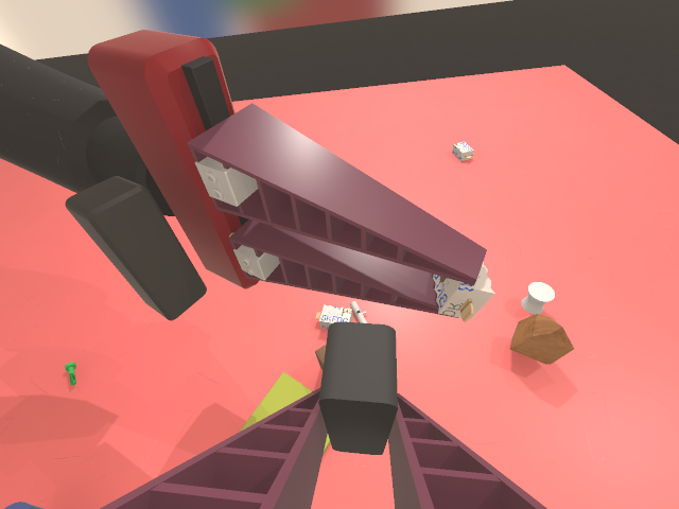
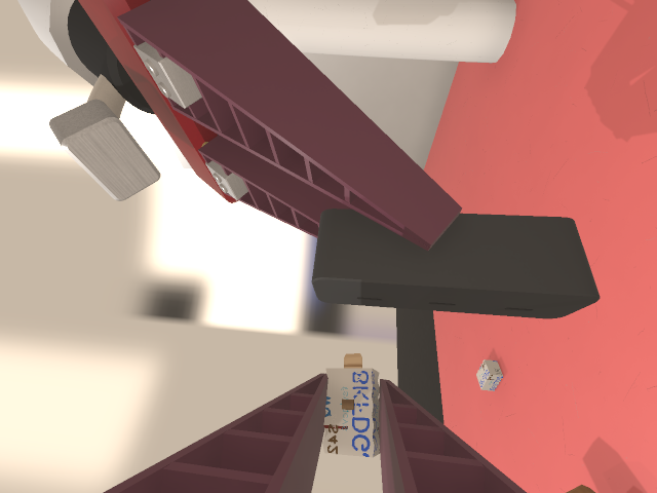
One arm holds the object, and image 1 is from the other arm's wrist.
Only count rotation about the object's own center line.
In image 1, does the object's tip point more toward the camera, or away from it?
toward
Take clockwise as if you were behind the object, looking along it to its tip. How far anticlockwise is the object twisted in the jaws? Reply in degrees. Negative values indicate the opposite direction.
14
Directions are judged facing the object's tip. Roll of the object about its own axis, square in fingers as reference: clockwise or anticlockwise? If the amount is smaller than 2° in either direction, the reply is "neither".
clockwise
